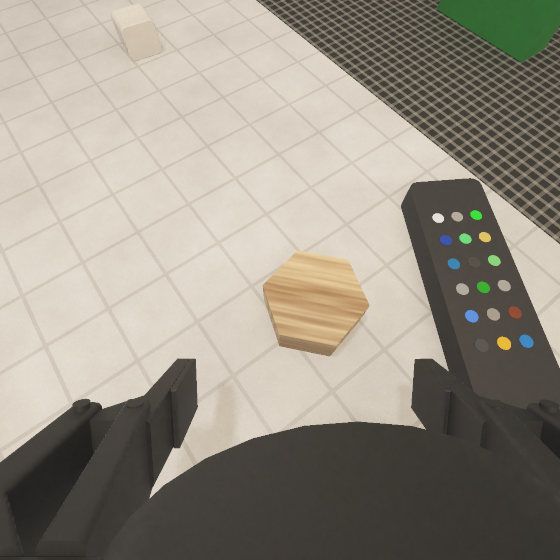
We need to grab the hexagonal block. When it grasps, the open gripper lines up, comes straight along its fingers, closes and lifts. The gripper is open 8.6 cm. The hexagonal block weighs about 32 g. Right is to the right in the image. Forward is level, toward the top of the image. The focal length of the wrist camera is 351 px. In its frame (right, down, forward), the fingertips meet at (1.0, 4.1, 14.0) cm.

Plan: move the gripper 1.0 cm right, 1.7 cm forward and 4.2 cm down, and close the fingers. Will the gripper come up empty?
Yes

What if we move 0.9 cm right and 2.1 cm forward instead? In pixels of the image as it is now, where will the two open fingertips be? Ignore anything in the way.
(222, 333) and (425, 333)

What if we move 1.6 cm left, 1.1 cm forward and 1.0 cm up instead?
(152, 351) and (374, 351)

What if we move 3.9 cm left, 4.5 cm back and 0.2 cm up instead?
(68, 517) and (320, 517)

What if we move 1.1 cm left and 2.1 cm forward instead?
(175, 331) and (377, 332)

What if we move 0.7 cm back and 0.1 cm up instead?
(194, 401) and (416, 402)

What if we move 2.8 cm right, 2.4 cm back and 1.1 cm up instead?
(266, 448) and (516, 449)

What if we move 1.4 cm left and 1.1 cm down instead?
(169, 387) and (371, 387)
